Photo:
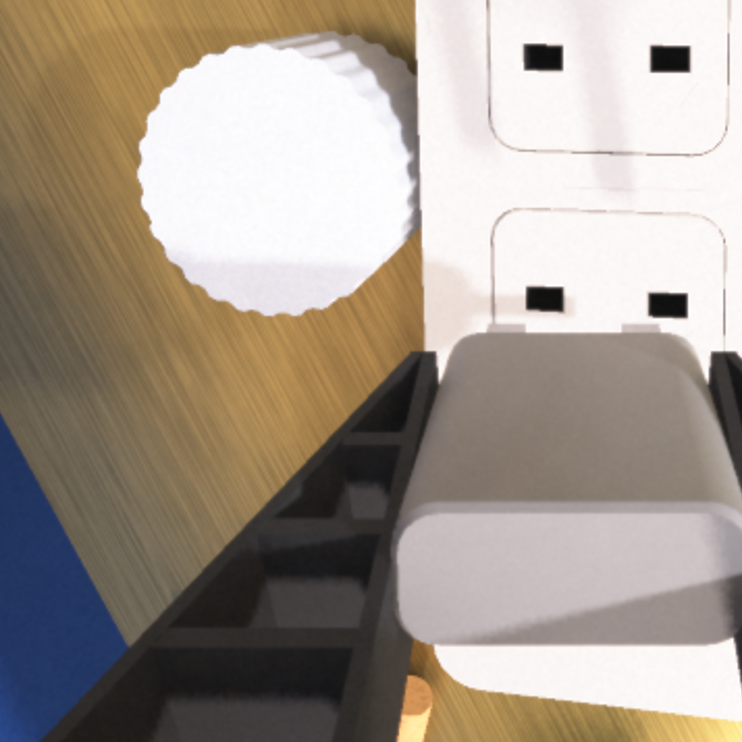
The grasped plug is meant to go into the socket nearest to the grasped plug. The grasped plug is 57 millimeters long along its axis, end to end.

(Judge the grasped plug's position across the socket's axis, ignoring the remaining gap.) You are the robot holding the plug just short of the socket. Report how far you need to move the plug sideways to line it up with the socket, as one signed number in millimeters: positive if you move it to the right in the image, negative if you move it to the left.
+3.7 mm

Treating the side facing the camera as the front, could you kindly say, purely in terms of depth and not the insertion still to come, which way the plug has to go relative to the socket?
Toward the front

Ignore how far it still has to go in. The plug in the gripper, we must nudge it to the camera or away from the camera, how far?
To the camera, 2.0 mm.

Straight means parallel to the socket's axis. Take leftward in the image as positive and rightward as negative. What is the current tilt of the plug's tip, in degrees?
8°
